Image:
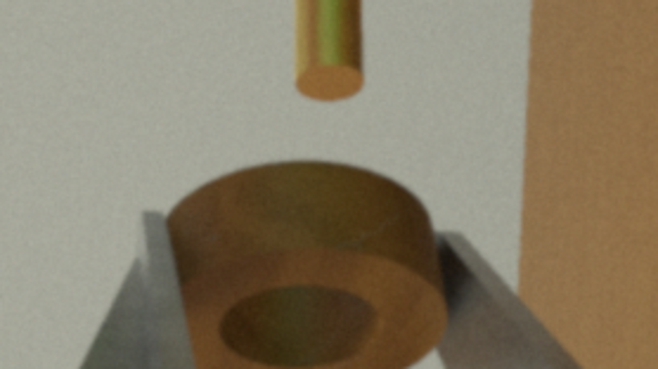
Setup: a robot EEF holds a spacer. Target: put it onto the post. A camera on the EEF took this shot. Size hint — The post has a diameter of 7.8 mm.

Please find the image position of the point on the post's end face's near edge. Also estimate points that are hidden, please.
[329, 64]
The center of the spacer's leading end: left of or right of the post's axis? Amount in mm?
Left, 4.1 mm
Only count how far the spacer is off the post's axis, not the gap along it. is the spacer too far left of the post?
yes
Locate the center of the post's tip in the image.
[329, 83]
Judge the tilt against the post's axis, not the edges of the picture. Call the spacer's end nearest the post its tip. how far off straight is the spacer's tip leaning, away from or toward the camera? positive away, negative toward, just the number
+8°
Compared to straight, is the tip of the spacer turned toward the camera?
No
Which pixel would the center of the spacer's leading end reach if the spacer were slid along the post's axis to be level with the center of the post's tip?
[293, 69]
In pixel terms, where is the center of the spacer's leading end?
[292, 241]
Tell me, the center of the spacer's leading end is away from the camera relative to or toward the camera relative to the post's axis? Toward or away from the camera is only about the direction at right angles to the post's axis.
Toward
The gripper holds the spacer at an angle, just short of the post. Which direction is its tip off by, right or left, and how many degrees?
Left, 4 degrees
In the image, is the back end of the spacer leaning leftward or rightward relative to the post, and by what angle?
Rightward, 4°
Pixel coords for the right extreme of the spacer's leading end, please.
[432, 235]
